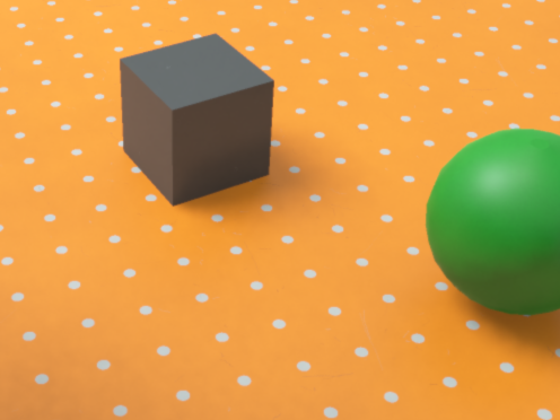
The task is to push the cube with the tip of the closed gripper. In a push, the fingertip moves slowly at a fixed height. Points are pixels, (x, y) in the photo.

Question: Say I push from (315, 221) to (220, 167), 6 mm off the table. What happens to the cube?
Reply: It slides along with almost no turn.
